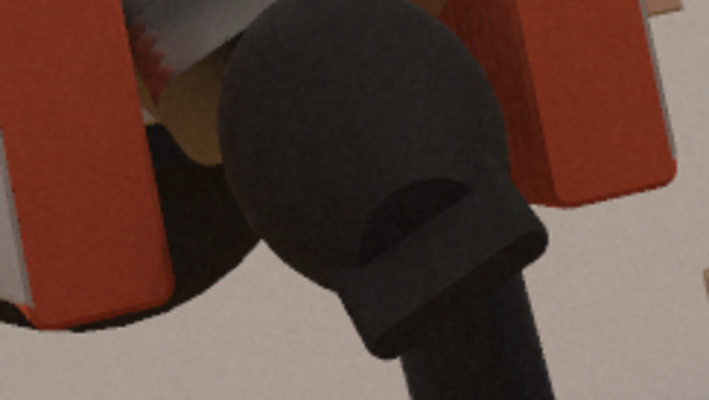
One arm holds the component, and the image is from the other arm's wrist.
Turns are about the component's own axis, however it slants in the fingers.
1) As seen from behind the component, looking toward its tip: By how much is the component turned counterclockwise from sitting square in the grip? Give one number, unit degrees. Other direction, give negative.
-26
